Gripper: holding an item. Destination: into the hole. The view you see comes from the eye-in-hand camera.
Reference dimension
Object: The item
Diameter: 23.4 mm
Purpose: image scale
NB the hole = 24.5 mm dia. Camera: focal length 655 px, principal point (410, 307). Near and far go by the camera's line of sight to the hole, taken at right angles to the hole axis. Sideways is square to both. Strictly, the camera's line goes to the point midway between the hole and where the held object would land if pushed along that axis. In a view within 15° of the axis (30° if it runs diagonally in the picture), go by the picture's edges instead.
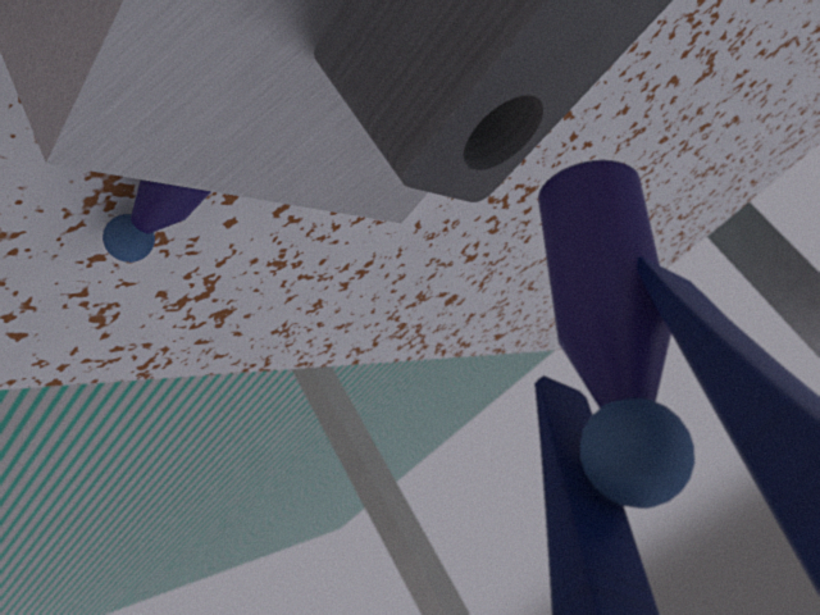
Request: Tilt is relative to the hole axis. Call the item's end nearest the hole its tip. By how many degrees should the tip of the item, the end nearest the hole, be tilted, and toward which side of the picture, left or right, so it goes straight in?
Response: 24° to the left
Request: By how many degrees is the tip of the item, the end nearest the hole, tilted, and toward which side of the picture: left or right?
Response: 24° to the right
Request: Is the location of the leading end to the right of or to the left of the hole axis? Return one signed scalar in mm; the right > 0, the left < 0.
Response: 7
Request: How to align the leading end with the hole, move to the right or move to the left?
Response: left
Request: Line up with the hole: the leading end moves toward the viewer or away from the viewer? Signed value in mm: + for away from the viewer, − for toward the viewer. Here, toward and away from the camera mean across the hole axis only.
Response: 3
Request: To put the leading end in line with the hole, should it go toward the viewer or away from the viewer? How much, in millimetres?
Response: away, 3 mm
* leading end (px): (588, 190)
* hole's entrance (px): (503, 134)
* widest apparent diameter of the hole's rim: 99 px
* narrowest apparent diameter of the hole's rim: 48 px
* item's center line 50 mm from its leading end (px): (625, 394)
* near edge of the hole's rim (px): (486, 115)
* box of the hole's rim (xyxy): [463, 95, 543, 170]
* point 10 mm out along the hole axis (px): (525, 161)
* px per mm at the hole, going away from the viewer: 2.0
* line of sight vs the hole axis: 60°
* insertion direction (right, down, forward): [-0.50, -0.77, 0.39]
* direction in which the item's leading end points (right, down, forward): [-0.03, -0.90, 0.44]
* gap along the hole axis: 28 mm
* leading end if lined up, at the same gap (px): (568, 212)
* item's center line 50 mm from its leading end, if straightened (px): (736, 361)
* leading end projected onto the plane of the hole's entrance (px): (520, 112)
